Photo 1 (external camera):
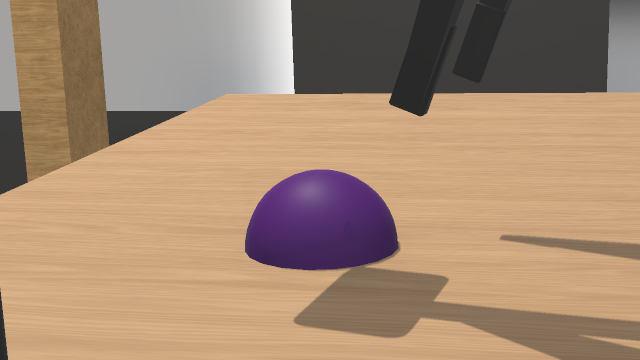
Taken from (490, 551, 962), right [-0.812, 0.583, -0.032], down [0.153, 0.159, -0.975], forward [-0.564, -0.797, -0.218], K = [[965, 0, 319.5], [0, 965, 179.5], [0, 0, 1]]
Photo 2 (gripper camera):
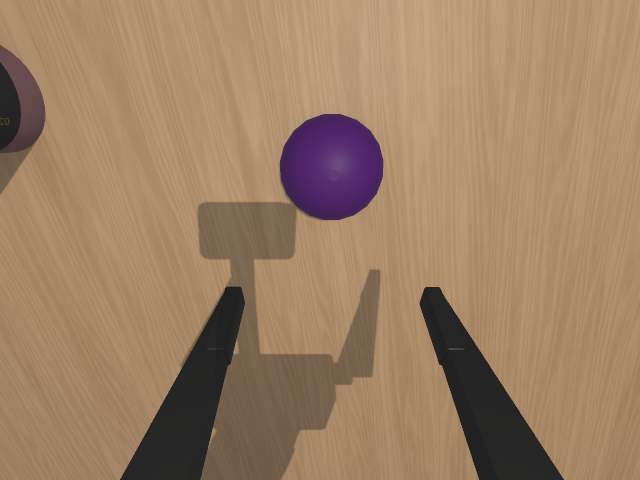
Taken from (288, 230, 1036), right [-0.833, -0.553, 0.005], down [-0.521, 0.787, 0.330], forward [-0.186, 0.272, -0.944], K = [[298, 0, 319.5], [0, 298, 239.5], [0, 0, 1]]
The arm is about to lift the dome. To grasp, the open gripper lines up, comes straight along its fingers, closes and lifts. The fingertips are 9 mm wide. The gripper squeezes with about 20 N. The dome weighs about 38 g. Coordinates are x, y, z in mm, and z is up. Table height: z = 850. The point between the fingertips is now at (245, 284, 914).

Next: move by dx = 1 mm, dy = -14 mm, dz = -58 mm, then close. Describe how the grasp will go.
The fingers miss it, and close on air.

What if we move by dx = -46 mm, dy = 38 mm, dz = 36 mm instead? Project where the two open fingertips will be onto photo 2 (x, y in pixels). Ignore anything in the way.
(277, 463) and (476, 462)

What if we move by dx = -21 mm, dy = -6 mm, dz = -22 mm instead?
(292, 285) and (444, 285)
